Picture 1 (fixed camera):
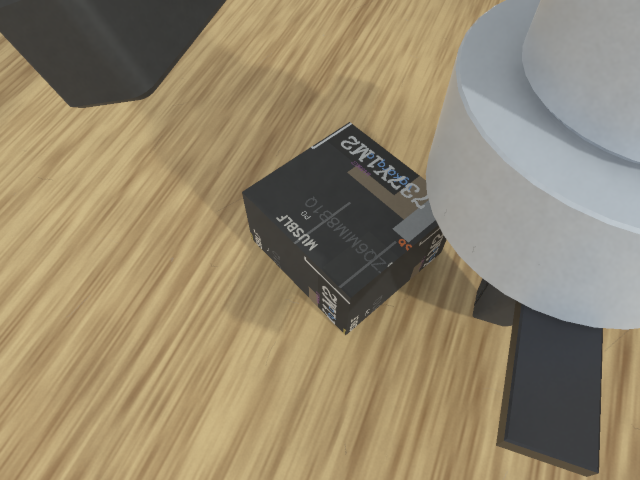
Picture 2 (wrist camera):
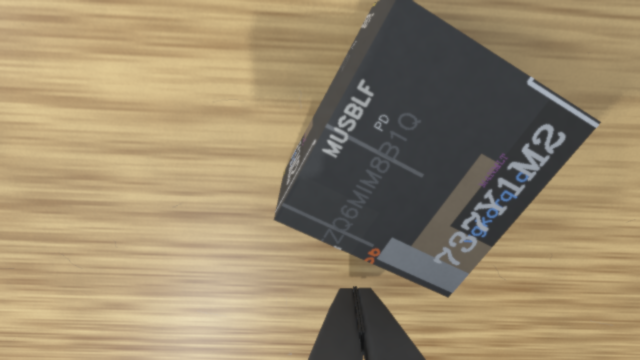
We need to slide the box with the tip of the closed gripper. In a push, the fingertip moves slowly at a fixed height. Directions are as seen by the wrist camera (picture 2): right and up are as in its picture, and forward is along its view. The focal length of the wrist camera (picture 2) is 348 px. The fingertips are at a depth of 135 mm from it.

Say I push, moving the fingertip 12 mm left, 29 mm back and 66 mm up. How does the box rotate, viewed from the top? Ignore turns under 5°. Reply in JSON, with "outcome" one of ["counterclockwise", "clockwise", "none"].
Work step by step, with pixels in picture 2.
The push goes from (354, 298) to (324, 113).
In picture 2, it goes mostly up.
The center of mass is at (411, 151). Projected to the push's height, it's at (405, 143).
The push's line passes left of the center of mass.
Pushing up, left of the center of mass, turns it clockwise.
Answer: {"outcome": "clockwise"}

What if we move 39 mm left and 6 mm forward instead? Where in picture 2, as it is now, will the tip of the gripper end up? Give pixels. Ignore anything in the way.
(257, 293)
